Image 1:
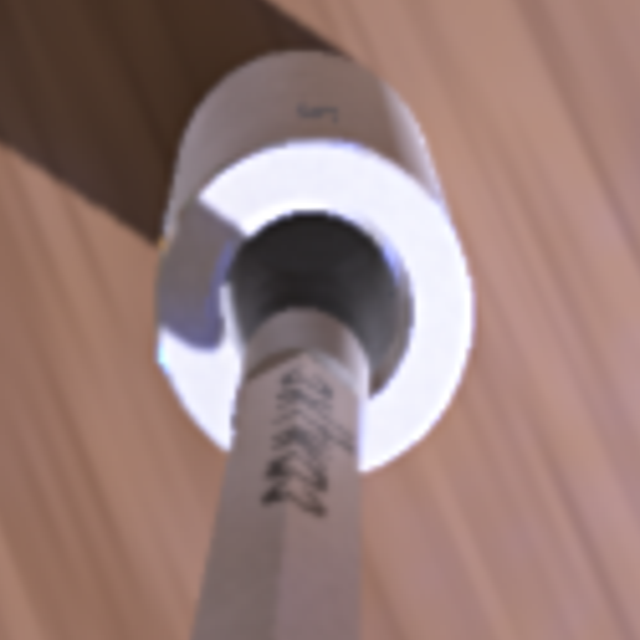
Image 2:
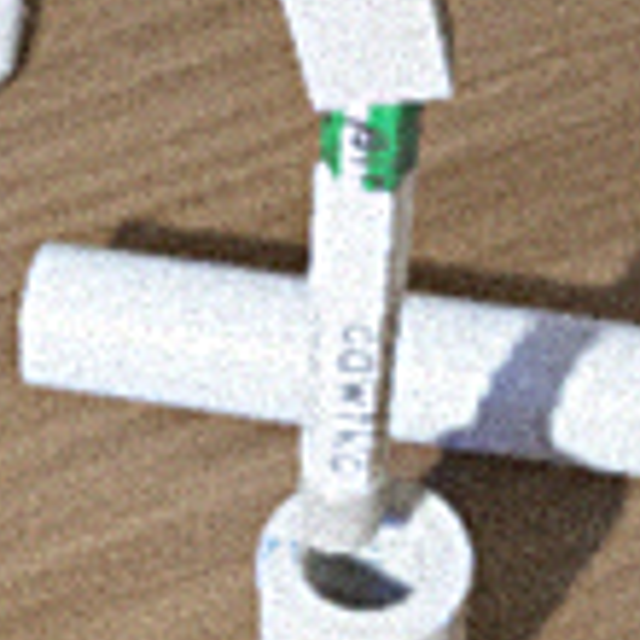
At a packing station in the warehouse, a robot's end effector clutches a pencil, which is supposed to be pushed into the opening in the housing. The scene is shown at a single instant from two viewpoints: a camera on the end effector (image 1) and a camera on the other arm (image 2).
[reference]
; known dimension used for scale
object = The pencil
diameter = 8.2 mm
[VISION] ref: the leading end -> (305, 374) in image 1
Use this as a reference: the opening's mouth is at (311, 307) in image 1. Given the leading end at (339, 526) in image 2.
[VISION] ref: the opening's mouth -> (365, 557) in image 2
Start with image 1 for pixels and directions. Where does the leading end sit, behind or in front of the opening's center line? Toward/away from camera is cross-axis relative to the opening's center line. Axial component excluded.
behind

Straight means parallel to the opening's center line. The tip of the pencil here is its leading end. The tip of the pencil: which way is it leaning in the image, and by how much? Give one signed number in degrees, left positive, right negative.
-3°

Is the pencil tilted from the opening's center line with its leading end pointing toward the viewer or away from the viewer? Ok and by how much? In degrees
3° away

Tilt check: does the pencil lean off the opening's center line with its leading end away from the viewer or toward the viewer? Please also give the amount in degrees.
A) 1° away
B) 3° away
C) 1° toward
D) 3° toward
B
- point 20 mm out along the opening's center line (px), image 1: (317, 419)
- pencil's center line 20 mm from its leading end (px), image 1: (293, 485)
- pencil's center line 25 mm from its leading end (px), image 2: (352, 361)
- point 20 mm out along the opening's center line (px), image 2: (368, 438)
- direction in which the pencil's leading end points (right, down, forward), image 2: [-0.03, 0.58, 0.82]
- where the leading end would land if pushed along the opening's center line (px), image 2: (339, 552)
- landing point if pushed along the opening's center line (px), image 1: (304, 349)

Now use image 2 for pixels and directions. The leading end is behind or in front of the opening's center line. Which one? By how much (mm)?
0 mm
